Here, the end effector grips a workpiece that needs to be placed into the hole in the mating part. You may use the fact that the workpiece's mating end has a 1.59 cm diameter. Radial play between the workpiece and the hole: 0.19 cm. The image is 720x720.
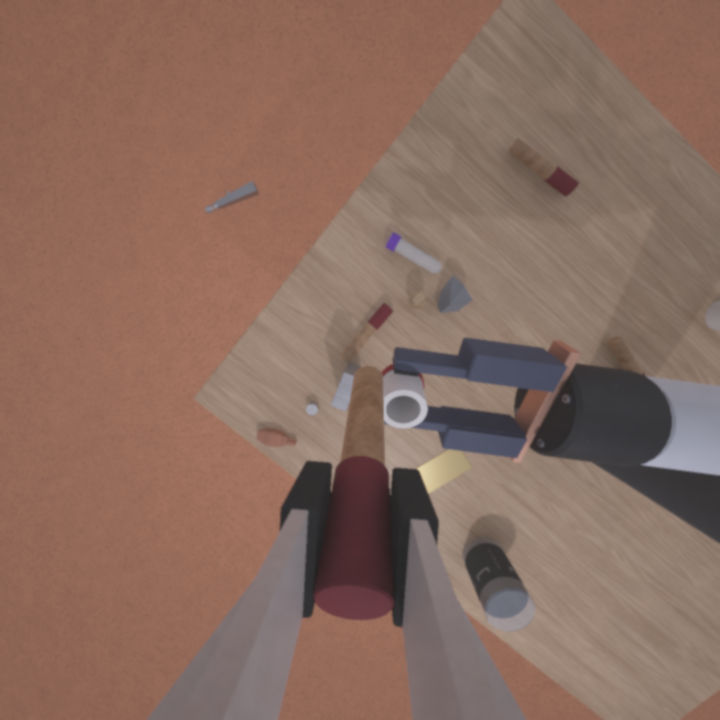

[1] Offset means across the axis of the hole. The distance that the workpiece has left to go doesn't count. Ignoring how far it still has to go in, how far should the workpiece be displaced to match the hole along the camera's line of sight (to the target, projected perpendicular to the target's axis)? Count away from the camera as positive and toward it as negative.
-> +21.7 mm
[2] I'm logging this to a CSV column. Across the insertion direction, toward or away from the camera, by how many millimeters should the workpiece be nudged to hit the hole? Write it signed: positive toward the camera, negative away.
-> -21.7
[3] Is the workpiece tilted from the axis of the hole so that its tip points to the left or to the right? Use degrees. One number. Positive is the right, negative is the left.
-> -1
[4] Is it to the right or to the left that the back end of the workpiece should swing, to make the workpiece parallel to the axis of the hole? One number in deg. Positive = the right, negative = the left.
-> -1
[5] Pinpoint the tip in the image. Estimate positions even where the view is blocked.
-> [368, 377]
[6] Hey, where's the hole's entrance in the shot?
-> [403, 409]
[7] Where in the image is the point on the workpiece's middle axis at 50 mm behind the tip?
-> [363, 448]
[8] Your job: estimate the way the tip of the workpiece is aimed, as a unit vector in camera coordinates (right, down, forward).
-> [0.06, -0.48, 0.88]
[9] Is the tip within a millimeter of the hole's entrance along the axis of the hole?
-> yes
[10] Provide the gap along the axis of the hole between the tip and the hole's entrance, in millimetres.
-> 0.4 mm
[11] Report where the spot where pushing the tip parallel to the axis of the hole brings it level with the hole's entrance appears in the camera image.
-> [368, 376]
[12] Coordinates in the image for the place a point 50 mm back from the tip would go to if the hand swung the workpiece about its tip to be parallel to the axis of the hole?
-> [360, 445]
